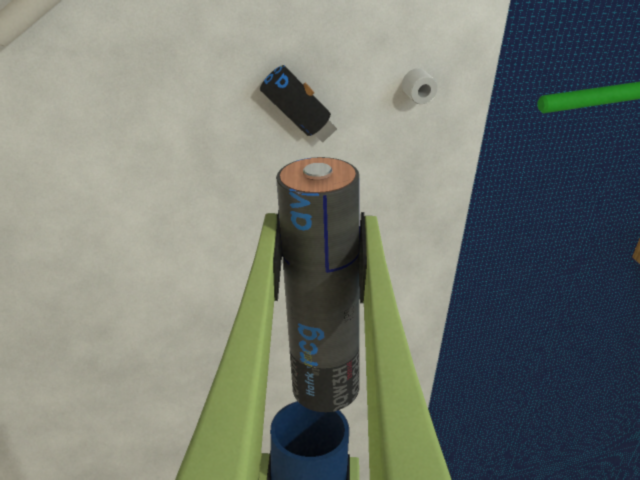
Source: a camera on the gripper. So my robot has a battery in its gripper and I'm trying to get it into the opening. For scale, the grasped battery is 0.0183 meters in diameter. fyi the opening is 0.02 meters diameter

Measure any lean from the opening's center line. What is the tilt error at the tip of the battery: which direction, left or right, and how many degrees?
Right, 3°

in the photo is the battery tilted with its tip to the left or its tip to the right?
right

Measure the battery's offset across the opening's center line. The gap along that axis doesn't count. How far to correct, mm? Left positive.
4 mm
